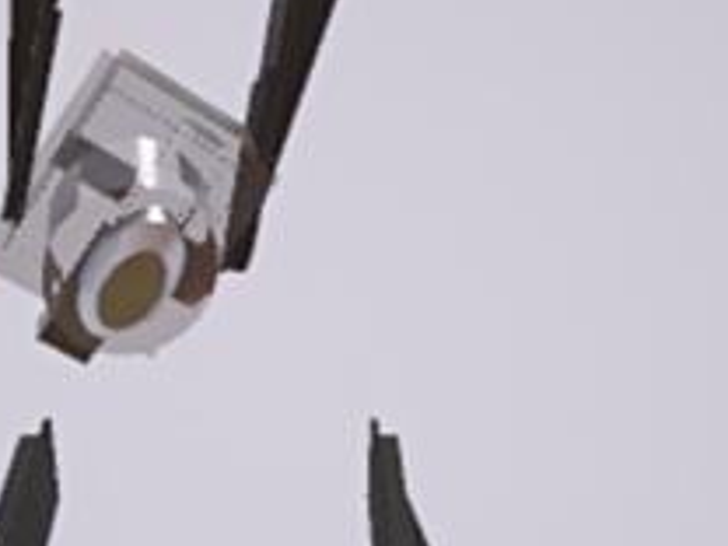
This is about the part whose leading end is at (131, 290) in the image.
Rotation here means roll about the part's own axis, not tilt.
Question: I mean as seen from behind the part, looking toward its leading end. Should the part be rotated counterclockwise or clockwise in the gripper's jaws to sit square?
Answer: Clockwise
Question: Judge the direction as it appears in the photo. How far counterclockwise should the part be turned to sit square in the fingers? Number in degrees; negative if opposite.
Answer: 17.6
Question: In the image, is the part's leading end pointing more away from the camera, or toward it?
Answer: Toward
